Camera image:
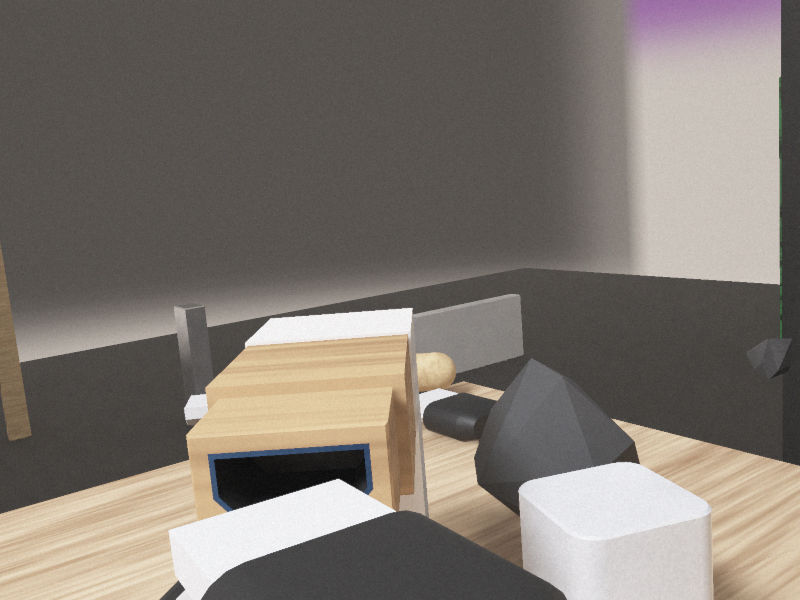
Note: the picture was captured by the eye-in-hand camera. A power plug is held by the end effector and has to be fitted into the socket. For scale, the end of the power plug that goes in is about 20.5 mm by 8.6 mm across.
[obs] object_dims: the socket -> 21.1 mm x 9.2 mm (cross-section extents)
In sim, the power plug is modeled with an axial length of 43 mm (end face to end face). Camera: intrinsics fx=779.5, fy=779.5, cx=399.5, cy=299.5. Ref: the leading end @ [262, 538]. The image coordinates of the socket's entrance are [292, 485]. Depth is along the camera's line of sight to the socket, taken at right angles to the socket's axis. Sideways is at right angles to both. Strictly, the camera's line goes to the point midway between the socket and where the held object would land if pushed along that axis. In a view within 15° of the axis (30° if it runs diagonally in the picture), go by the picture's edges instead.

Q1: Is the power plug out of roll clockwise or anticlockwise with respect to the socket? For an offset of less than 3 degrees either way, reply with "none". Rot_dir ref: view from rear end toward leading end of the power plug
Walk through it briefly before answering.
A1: Across its leading end, its midline runs from [173, 567] to [341, 512]
Matched to the socket, that would run from [173, 565] to [342, 513]
So it's rolled about 1° anticlockwise
=> none
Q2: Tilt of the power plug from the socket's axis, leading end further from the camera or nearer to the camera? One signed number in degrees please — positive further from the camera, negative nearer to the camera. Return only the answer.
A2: 19
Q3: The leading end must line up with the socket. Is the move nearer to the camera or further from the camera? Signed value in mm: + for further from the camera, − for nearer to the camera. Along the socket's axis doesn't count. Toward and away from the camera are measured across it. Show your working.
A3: Leading end at [262, 538], socket at [292, 485]
Gap along the axis ≈ 19.6 mm
Pushed straight in, it lands at [291, 473]
Its miss has a component of 10.8 px nearer to the camera
Scale that way ≈ 6.76 px/mm
Offset = 10.8 / 6.76 = 1.6 mm
=> 1.6
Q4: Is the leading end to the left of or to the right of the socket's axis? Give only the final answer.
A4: Left
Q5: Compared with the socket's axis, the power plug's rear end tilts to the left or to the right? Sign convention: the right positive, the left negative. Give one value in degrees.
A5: 27
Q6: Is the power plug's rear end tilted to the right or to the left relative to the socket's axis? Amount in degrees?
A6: 27 degrees right
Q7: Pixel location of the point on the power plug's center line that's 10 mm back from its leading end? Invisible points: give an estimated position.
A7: [296, 568]
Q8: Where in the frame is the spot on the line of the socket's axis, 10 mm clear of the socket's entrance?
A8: [279, 516]
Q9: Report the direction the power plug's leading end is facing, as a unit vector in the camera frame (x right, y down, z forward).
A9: [-0.51, -0.05, 0.86]
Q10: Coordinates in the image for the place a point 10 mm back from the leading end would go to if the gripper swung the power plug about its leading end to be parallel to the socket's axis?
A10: [242, 583]
